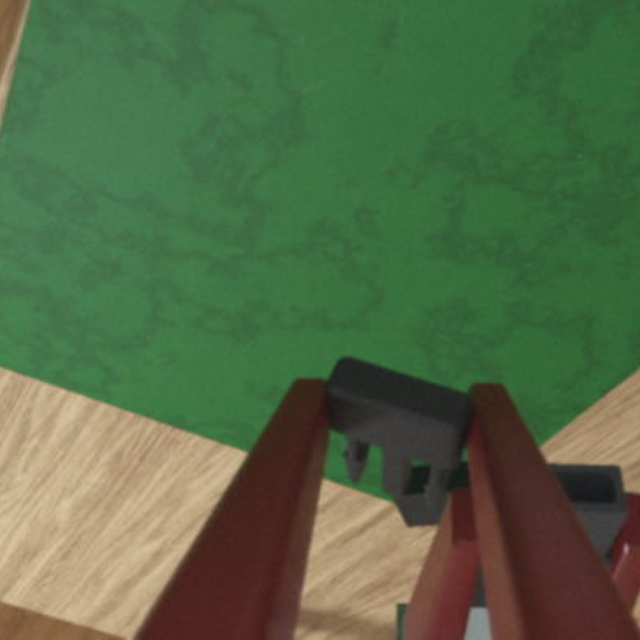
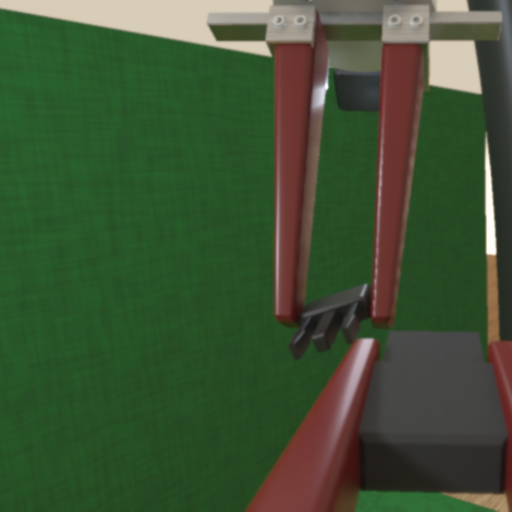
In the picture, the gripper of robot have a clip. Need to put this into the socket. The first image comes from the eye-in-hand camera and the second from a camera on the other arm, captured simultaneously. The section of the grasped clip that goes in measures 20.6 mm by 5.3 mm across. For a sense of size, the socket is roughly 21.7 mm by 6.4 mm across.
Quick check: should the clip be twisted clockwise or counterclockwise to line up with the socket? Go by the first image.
counterclockwise
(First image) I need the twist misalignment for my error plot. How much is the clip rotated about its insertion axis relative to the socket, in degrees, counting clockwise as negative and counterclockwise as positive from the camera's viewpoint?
-19°
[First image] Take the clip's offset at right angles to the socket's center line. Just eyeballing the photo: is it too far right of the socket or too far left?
It's too far left.
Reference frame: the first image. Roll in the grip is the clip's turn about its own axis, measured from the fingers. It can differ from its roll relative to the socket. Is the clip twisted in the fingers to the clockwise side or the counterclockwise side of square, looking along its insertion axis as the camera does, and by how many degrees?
the clockwise side, 19 degrees
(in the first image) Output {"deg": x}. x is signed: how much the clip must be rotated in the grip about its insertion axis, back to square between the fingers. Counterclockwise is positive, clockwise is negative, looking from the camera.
{"deg": 19}
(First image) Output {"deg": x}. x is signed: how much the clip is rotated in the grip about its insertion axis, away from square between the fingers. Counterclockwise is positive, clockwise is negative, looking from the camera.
{"deg": -19}
